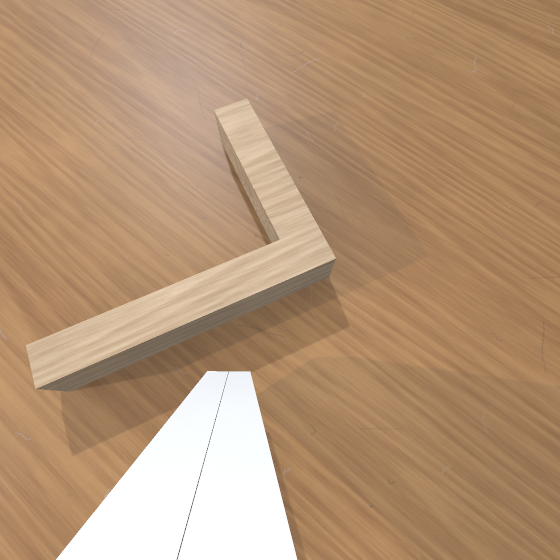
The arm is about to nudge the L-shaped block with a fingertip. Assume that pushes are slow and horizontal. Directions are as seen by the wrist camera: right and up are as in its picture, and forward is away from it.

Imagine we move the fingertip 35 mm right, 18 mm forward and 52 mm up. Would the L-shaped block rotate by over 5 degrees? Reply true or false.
true

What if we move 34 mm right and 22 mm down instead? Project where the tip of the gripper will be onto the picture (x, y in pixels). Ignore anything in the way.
(328, 450)

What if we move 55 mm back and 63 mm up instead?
(192, 150)
